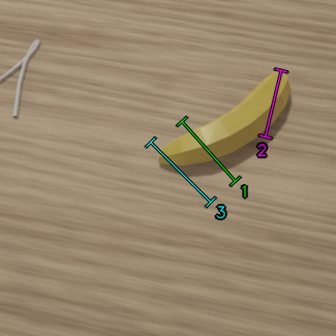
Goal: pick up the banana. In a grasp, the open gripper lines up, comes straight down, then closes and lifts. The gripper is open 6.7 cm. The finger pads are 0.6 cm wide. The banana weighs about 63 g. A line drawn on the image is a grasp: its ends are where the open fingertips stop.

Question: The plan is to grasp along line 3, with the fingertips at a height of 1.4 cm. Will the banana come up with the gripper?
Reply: No
